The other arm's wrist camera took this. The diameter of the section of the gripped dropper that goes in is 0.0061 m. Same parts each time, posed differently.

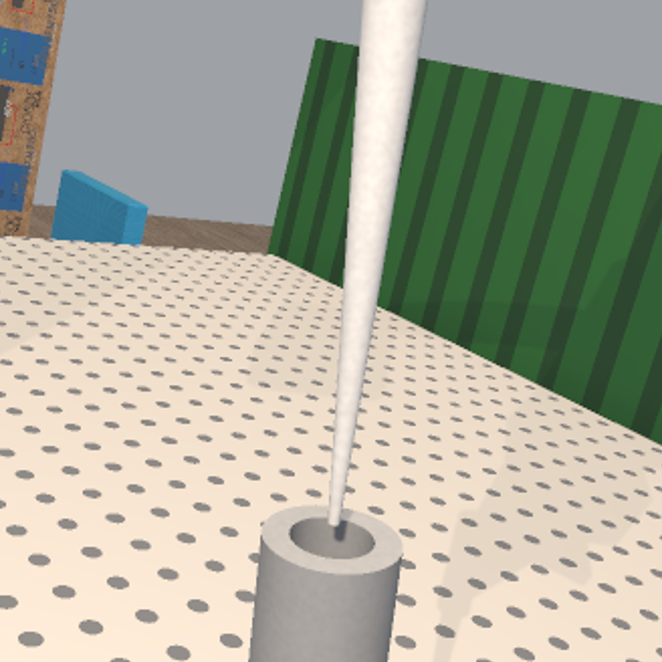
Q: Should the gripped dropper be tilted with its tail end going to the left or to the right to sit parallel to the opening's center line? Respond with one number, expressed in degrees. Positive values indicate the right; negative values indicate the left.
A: 0

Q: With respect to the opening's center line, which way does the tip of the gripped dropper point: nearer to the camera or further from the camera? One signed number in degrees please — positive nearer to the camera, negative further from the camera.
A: 0

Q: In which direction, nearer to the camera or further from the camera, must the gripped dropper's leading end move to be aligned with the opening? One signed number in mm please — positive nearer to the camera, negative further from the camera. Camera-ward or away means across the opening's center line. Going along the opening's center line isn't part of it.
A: 0

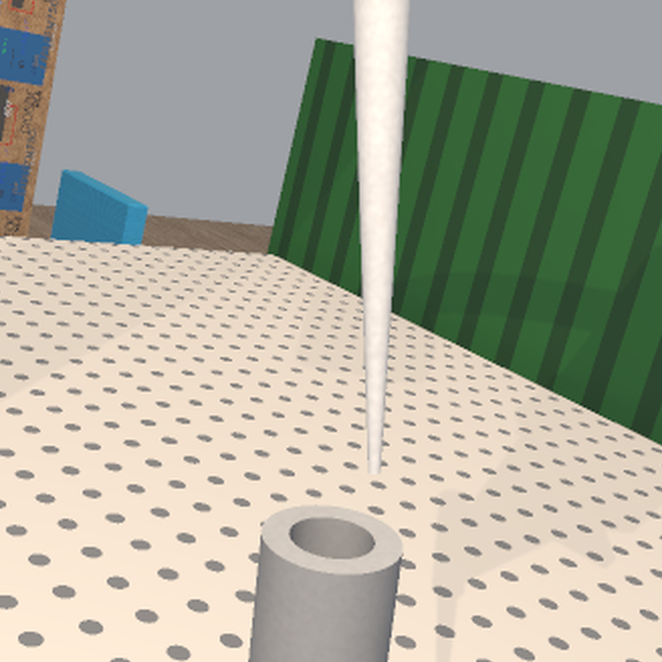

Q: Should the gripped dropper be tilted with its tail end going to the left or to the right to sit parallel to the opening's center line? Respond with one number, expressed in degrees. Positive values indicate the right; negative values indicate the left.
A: +6

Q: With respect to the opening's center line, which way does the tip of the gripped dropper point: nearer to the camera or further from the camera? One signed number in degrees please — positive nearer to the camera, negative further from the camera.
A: +3

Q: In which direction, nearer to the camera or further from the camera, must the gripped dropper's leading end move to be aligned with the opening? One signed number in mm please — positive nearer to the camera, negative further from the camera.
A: 0

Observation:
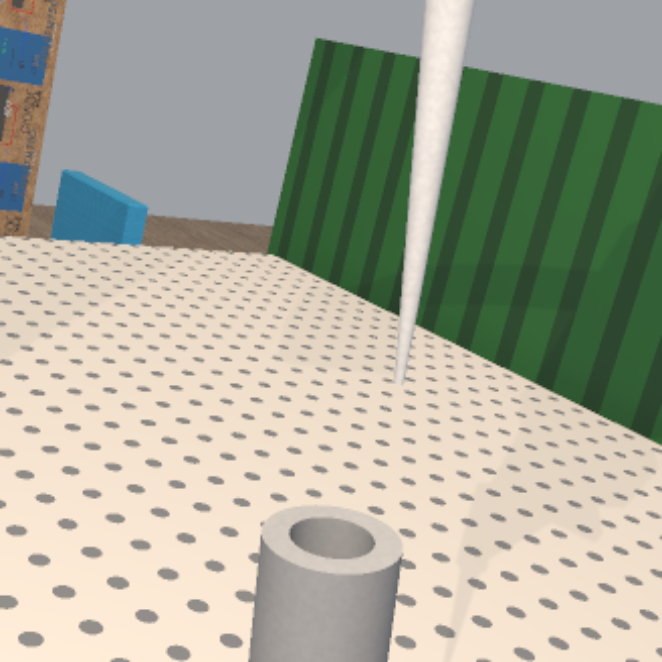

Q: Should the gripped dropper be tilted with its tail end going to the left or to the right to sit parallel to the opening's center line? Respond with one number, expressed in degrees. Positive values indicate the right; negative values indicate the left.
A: 0

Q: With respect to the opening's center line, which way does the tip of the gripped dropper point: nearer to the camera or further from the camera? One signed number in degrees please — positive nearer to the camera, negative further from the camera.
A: -8

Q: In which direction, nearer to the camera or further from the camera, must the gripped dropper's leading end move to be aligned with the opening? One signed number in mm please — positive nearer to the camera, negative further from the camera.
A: +26

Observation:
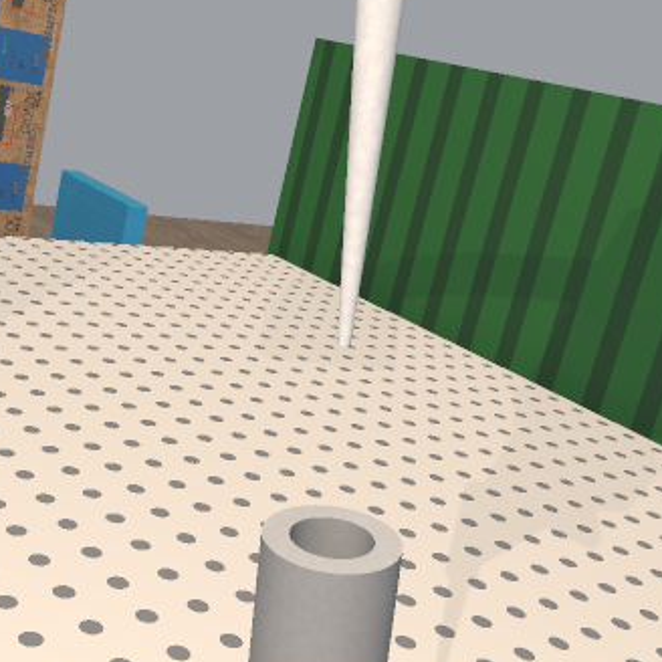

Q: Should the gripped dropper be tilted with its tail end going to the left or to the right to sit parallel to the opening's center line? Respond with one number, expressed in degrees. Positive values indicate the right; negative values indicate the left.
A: 0

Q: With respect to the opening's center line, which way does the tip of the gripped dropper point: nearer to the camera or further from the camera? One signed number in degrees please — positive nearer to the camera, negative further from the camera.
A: -2

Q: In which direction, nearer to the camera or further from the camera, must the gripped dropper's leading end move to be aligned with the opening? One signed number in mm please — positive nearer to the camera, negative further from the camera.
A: -6

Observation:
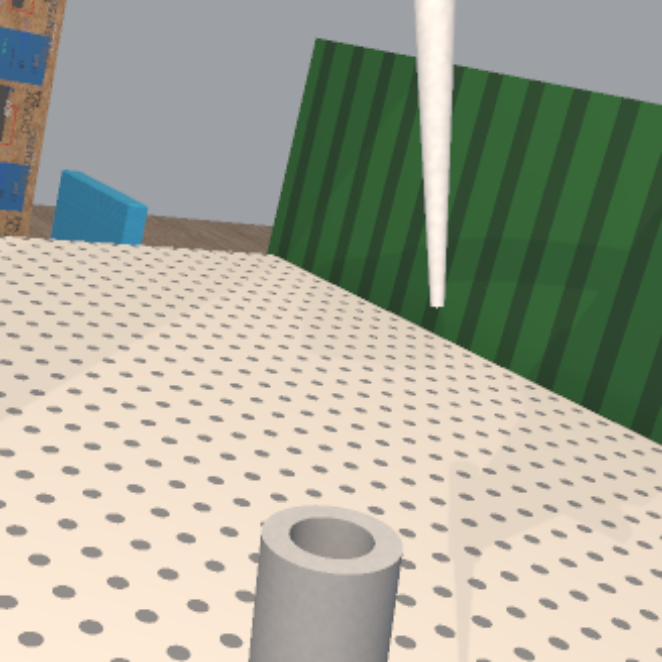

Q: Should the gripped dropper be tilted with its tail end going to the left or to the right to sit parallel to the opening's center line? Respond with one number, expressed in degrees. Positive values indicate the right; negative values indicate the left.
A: +8

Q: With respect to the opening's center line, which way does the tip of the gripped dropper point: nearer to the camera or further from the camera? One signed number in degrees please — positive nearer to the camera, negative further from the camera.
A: +2

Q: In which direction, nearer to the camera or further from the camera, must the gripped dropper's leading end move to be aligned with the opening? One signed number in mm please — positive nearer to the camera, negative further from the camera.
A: -4

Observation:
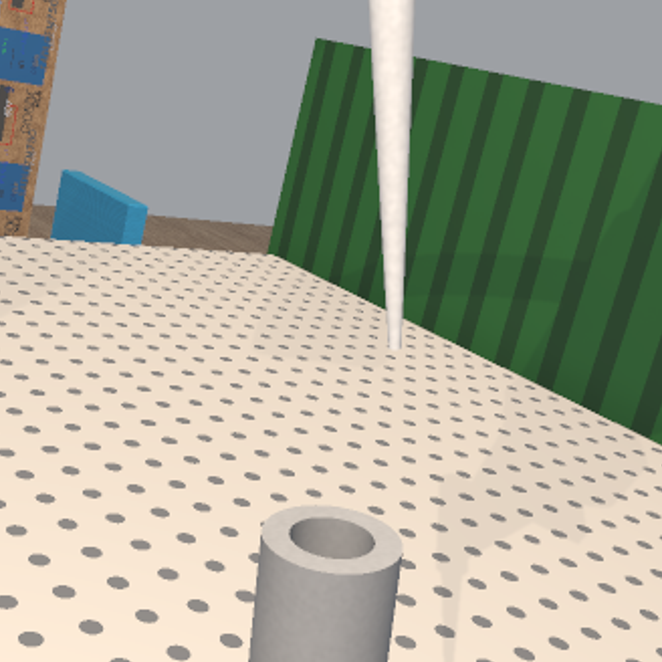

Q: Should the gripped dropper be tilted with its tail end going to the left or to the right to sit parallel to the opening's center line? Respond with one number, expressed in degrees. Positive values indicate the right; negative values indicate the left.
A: +7

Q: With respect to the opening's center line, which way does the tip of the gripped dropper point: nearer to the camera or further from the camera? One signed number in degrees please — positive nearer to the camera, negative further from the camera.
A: -2

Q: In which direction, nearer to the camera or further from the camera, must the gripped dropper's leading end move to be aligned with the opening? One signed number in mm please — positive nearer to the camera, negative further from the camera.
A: -1

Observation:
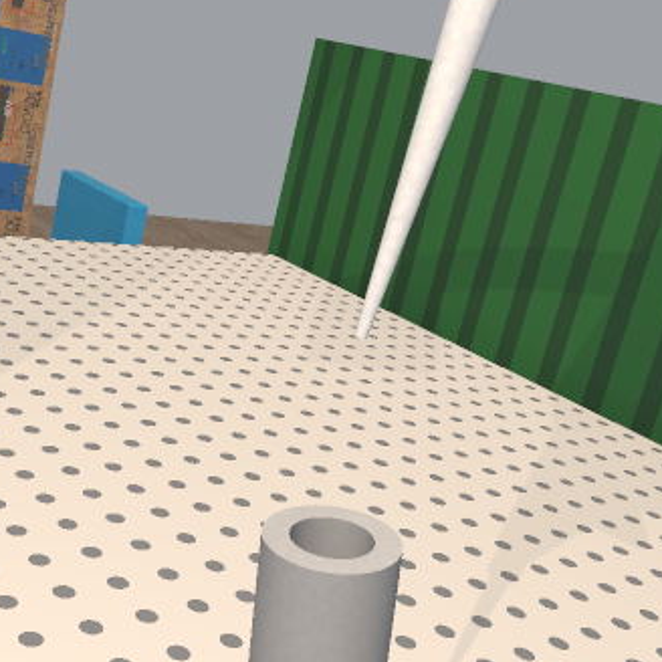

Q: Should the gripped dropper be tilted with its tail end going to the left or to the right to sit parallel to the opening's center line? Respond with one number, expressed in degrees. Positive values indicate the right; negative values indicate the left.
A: -11

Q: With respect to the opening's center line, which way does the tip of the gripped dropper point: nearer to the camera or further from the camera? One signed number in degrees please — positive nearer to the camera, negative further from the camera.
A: -1

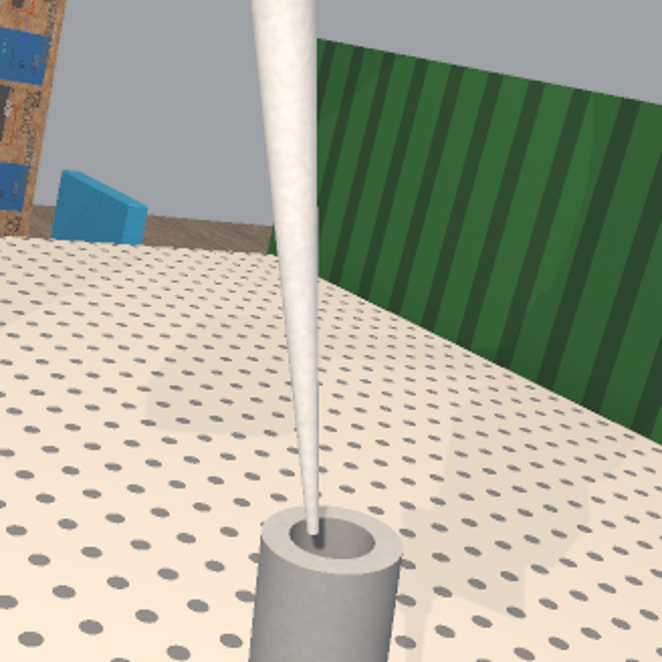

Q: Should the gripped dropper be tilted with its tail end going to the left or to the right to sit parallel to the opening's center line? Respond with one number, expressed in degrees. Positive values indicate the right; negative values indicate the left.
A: +9

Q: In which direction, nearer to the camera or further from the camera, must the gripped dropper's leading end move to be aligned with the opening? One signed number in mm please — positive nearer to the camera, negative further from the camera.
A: 0
